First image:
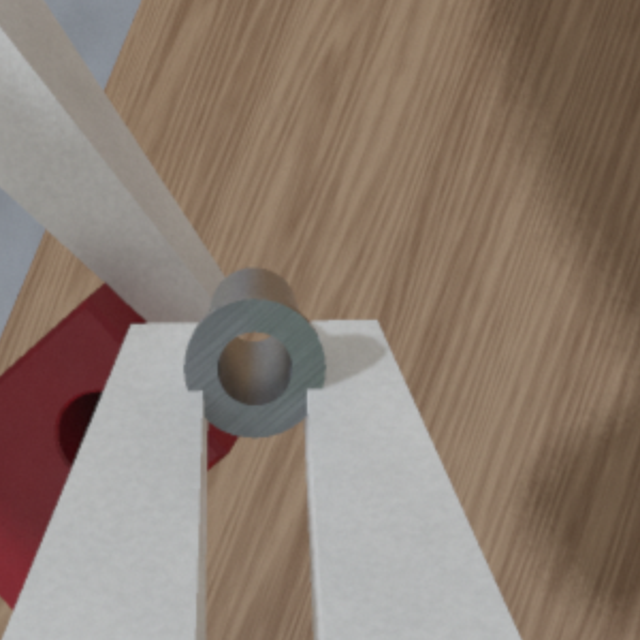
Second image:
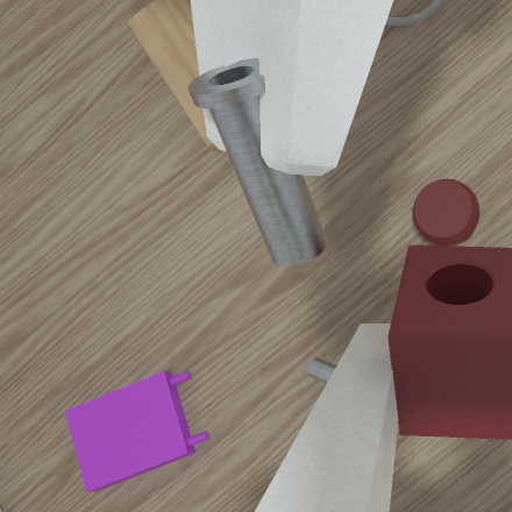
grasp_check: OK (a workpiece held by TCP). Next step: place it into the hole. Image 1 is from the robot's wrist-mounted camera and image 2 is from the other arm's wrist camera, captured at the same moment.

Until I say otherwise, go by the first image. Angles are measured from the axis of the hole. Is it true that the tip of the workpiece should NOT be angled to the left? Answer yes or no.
yes
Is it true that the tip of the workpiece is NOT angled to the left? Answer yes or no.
no
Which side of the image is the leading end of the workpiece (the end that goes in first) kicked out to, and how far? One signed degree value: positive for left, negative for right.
11.2°
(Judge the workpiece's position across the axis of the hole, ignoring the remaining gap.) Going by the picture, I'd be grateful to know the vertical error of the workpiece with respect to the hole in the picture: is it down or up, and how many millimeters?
Up, 16.7 mm
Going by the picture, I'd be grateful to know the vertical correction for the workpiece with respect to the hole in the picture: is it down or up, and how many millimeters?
Down, 16.7 mm
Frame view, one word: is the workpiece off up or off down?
up
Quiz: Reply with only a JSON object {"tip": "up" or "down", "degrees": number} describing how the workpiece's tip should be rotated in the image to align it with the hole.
{"tip": "up", "degrees": 4.4}
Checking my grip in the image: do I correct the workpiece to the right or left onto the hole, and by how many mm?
Left, 18.0 mm
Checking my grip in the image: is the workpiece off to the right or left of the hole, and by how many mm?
Right, 18.0 mm
